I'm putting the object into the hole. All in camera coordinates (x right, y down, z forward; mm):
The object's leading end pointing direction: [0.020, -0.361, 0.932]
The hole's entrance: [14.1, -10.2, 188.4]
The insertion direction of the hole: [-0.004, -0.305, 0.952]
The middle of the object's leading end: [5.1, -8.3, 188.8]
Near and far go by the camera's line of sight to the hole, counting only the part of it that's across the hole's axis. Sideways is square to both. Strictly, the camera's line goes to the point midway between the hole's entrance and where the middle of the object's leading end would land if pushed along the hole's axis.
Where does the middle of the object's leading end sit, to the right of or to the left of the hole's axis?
left
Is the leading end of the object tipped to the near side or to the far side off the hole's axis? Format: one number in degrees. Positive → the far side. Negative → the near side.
-3
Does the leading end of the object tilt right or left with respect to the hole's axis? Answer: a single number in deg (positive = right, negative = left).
+2
